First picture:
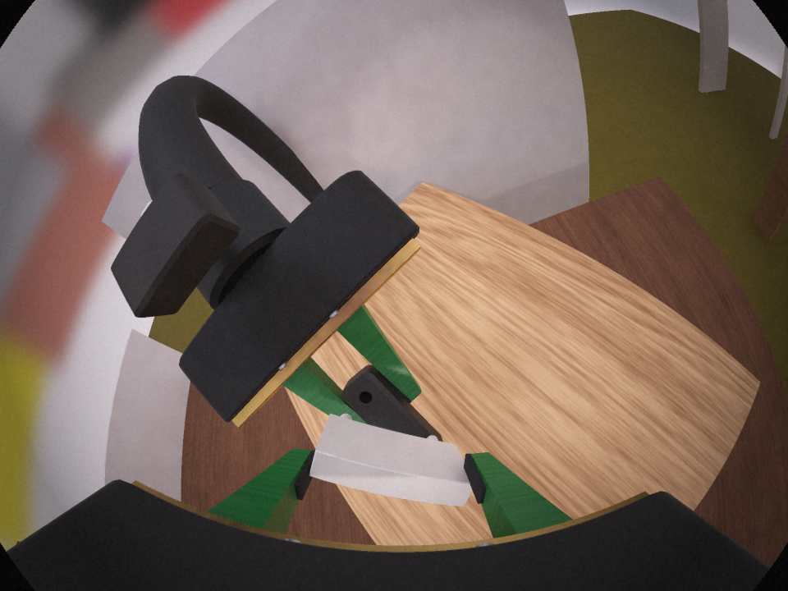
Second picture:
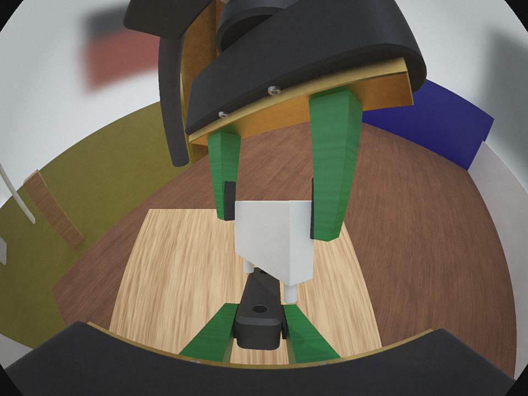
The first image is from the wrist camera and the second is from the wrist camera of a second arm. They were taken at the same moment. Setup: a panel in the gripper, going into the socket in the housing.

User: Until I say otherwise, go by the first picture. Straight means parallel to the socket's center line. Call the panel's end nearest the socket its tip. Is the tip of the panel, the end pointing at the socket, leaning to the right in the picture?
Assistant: No
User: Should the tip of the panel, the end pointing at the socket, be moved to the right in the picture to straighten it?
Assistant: Yes
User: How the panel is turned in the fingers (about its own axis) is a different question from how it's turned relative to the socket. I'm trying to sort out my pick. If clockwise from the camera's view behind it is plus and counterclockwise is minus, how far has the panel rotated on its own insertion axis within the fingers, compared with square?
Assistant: 16°
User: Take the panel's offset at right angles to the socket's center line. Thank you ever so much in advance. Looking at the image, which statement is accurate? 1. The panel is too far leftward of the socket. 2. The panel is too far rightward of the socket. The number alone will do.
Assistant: 1
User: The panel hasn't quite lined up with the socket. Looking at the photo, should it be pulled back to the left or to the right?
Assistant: It should be pulled back to the right.
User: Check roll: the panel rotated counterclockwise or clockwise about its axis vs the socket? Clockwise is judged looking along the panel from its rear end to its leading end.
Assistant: Counterclockwise
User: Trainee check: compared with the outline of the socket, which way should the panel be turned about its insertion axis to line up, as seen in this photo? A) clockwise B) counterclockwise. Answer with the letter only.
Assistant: A
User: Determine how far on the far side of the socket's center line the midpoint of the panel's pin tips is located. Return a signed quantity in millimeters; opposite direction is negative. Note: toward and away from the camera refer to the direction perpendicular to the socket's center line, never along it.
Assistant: -0.2
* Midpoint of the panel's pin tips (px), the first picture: [389, 430]
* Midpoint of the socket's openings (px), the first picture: [395, 428]
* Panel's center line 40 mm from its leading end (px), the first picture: [394, 482]
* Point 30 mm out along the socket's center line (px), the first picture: [395, 463]
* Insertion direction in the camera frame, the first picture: [0.00, 0.00, 1.00]
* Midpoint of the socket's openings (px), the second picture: [262, 286]
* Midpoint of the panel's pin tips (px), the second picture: [266, 284]
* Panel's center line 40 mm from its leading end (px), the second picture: [264, 204]
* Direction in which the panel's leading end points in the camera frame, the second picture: [0.02, 1.00, 0.00]
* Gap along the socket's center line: 2.4 mm
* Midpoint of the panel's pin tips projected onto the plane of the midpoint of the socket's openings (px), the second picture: [266, 288]
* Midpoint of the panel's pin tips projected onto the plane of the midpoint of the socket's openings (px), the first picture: [389, 428]
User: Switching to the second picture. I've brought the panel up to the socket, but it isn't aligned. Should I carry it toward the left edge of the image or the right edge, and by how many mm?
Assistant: The left edge, 1.8 mm
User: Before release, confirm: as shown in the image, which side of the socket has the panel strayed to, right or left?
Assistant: Right
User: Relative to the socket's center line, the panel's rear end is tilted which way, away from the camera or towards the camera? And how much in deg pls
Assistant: Away, 2°
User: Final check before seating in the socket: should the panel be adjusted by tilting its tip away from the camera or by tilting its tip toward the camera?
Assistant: It should be adjusted by tilting its tip 2° away from the camera.
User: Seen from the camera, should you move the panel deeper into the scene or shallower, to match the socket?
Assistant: Deeper
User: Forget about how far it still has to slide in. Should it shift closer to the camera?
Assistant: No
